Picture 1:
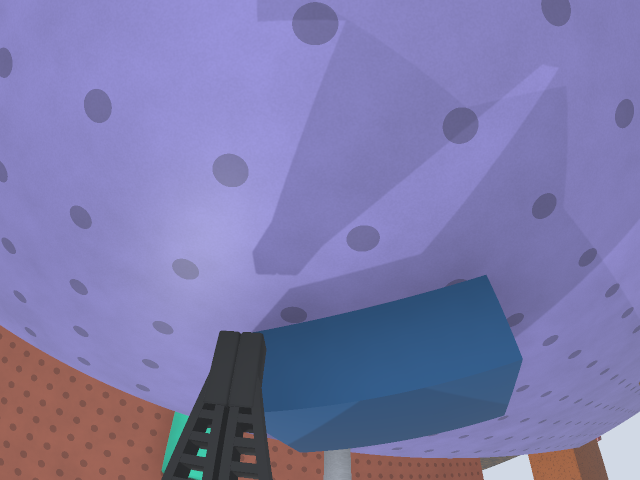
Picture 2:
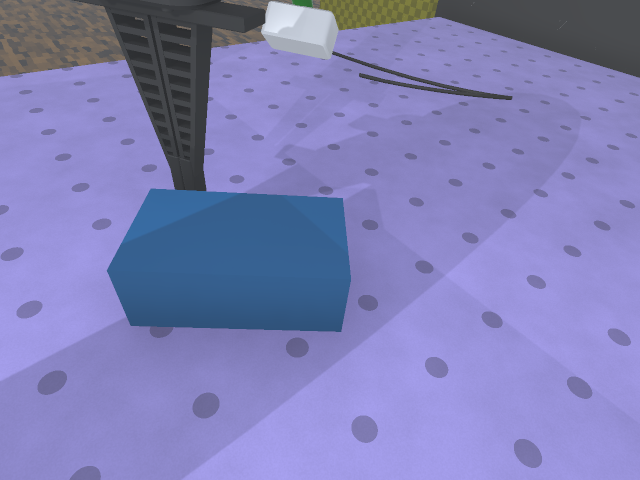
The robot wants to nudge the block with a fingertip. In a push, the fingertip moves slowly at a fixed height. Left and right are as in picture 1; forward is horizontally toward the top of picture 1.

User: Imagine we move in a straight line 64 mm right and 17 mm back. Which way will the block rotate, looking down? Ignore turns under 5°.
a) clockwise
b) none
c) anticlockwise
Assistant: a

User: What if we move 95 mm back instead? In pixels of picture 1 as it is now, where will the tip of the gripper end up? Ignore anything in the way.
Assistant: [272, 424]

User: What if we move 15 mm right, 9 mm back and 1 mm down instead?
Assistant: [286, 351]

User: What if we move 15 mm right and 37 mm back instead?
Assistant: [289, 386]
